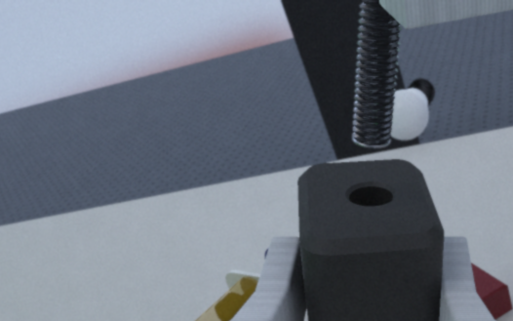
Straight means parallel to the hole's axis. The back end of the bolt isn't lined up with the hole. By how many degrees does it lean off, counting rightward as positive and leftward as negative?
+5°
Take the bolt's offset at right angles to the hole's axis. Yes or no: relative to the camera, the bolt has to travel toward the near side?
No
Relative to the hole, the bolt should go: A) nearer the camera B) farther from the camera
B
